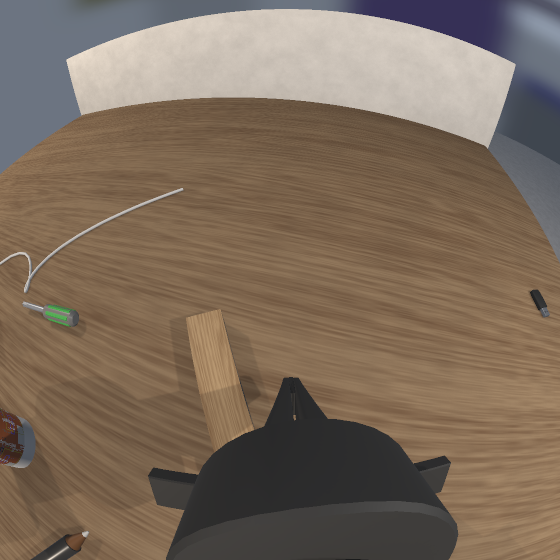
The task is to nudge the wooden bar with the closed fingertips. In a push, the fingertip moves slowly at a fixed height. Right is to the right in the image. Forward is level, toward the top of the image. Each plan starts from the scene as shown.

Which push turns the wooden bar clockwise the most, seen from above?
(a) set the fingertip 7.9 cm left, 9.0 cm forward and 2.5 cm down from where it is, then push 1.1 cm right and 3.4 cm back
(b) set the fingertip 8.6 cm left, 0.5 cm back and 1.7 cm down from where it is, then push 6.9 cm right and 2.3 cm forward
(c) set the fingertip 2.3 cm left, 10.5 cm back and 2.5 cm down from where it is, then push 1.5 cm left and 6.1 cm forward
(b)

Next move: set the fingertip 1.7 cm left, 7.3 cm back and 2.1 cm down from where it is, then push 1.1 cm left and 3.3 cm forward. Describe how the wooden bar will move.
It slides along with almost no turn.

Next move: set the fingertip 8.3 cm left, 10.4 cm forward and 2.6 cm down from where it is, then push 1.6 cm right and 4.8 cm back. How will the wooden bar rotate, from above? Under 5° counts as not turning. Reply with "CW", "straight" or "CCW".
straight

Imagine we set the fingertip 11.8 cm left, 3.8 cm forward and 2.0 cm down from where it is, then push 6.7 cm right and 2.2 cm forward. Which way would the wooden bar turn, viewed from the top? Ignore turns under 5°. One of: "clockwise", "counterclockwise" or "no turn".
clockwise

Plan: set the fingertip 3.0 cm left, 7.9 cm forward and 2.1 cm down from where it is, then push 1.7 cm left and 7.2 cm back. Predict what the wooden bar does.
It slides, and turns counterclockwise by about 5° (seen from above).

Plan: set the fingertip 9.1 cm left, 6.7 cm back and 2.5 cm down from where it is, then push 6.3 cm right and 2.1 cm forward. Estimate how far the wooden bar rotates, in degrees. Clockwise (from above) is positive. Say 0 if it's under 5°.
-17

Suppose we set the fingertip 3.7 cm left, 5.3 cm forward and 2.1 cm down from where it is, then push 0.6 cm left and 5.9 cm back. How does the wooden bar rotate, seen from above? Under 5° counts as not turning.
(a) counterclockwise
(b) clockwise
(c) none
c

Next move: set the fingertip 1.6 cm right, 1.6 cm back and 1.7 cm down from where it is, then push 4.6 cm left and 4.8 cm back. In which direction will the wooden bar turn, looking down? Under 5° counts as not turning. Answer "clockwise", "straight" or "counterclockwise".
clockwise
